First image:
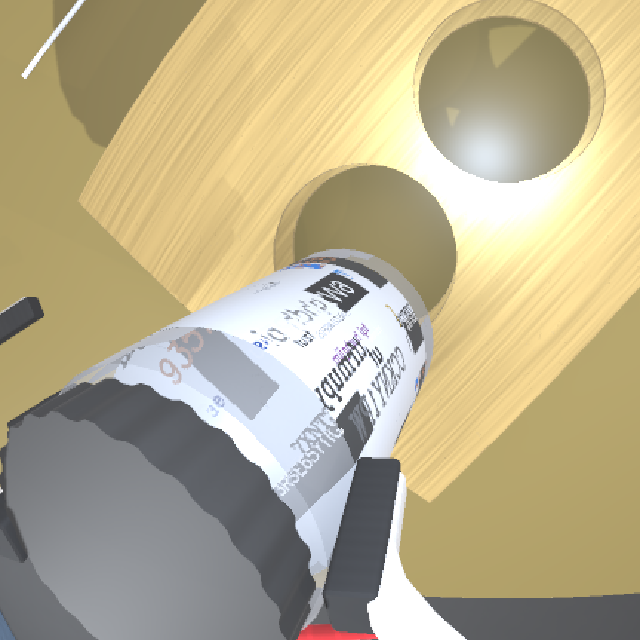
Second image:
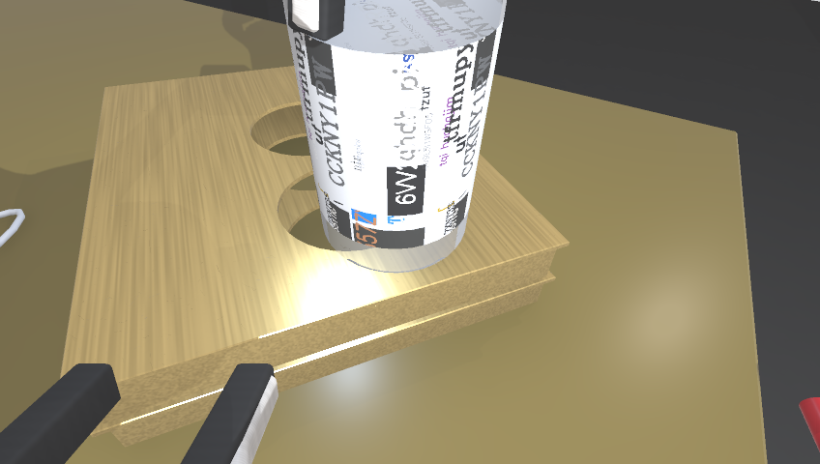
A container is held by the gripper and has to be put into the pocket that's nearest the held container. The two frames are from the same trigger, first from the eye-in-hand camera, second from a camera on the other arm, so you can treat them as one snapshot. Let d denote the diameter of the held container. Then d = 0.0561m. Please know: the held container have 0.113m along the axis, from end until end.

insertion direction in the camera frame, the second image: [-0.05, 0.74, 0.67]
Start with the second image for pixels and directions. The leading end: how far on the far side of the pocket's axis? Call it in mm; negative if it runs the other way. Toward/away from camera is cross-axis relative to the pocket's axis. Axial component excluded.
-16.0
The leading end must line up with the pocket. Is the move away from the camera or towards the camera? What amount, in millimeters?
16.0 mm away
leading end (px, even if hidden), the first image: (347, 335)
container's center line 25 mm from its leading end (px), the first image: (320, 363)
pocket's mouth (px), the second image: (349, 202)
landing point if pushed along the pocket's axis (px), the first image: (350, 331)
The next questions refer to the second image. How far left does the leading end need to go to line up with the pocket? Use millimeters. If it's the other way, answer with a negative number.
18.3
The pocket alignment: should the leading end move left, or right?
left
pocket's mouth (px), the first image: (362, 259)
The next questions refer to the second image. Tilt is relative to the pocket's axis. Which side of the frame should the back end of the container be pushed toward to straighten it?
Right
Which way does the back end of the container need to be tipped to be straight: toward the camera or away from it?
The back end needs to be tipped away from the camera.
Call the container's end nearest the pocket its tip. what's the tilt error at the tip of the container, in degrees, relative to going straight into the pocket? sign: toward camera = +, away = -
-6.5°
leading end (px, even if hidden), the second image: (394, 218)
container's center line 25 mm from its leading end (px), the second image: (395, 170)
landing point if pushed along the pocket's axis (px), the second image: (394, 226)
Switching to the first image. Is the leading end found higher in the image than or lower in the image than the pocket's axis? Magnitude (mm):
23.8 mm lower
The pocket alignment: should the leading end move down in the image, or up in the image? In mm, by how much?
23.8 mm up
